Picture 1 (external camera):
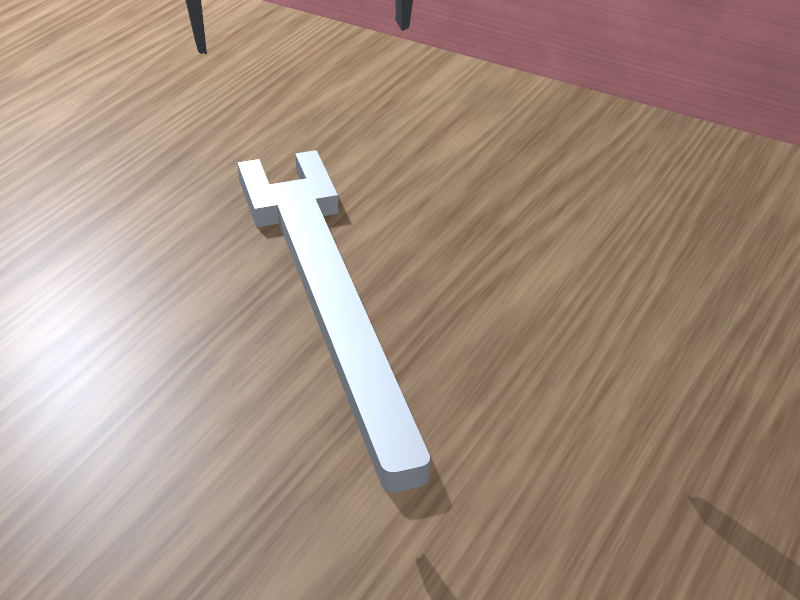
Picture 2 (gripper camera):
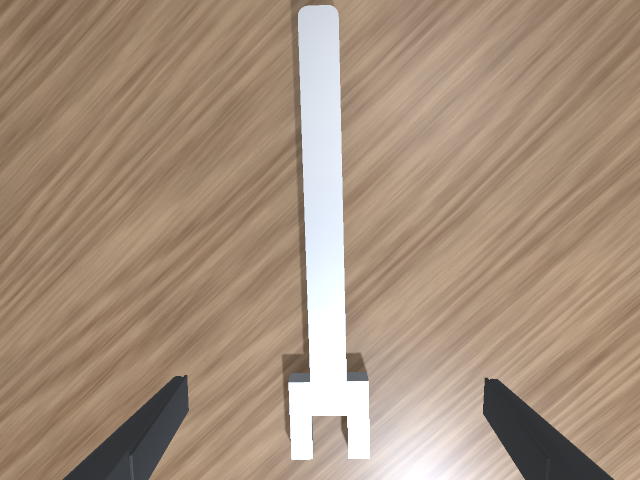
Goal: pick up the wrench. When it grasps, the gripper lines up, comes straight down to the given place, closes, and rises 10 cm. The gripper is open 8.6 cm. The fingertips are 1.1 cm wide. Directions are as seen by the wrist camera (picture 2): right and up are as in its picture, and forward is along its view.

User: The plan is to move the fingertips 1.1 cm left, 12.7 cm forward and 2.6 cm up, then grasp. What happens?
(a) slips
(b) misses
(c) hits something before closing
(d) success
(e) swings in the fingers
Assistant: d

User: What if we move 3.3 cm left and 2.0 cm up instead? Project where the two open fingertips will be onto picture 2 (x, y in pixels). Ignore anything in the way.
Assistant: (74, 323) and (368, 325)

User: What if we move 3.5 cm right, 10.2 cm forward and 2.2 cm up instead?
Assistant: (312, 283) and (480, 284)

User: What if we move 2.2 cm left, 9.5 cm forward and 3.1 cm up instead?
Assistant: (199, 267) and (371, 267)

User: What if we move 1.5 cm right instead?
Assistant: (238, 392) and (534, 395)

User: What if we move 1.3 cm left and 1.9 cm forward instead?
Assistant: (164, 375) and (423, 377)

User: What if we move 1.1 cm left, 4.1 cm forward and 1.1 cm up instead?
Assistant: (191, 329) and (416, 330)
